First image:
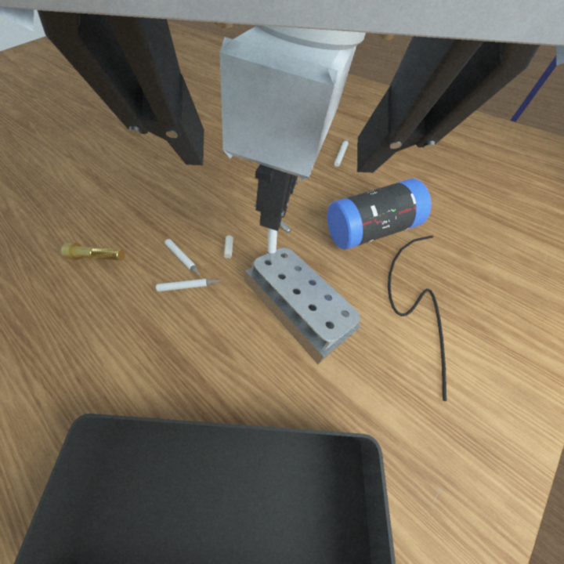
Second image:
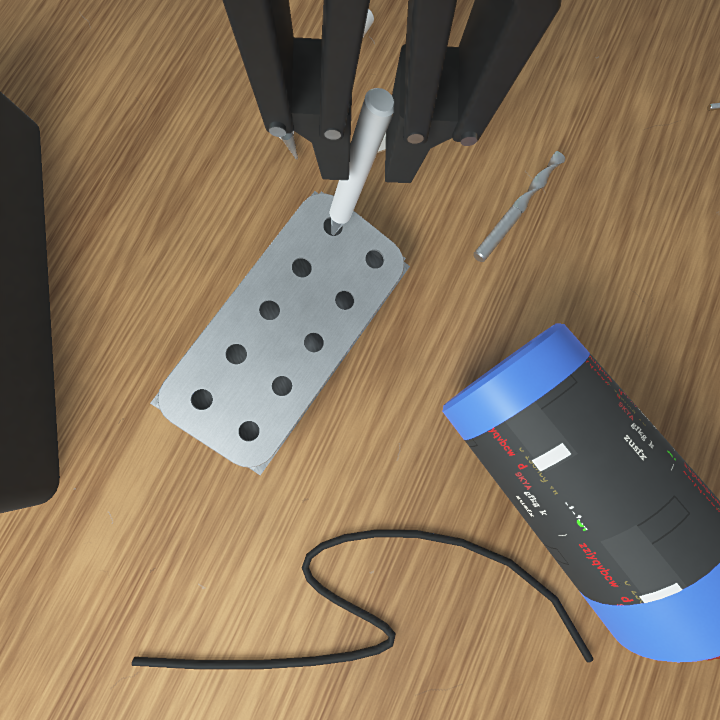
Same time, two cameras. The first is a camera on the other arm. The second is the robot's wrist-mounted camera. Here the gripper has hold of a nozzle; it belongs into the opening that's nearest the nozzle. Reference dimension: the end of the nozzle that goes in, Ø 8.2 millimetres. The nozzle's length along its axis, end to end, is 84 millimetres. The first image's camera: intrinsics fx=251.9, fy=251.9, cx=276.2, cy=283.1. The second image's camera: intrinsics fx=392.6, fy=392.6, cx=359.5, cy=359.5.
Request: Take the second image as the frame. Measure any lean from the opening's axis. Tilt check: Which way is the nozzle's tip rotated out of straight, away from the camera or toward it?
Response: The tip is rotated 9.8° toward the camera.
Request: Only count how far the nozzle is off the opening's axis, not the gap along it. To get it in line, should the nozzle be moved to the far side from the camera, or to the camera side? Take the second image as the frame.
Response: To the far side from the camera, 3.8 mm.
